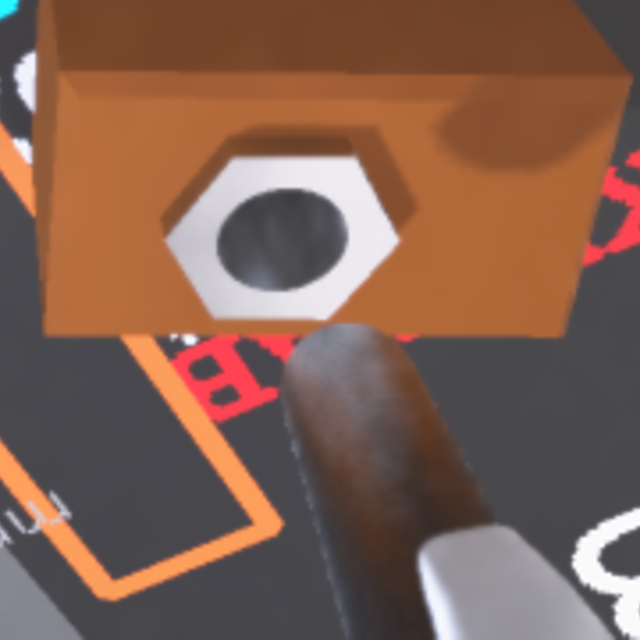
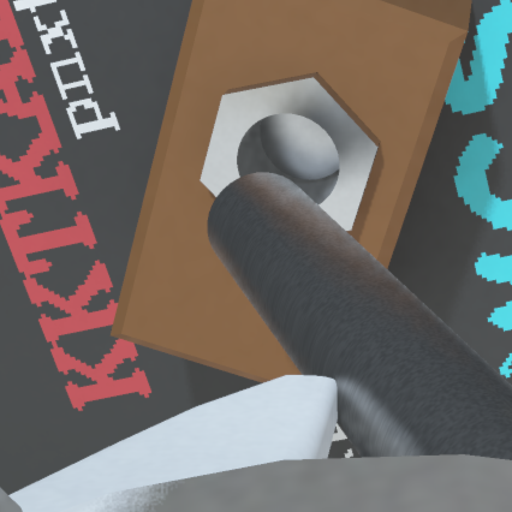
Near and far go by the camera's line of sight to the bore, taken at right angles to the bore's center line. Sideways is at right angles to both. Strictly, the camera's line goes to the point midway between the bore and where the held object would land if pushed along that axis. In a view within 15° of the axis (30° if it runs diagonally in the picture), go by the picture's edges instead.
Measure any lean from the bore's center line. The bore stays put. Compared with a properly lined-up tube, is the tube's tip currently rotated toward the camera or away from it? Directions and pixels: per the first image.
The tip is rotated 26° away from the camera.
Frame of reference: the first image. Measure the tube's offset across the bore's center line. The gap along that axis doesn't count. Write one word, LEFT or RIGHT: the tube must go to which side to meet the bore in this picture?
LEFT
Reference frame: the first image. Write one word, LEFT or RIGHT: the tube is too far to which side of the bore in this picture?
RIGHT
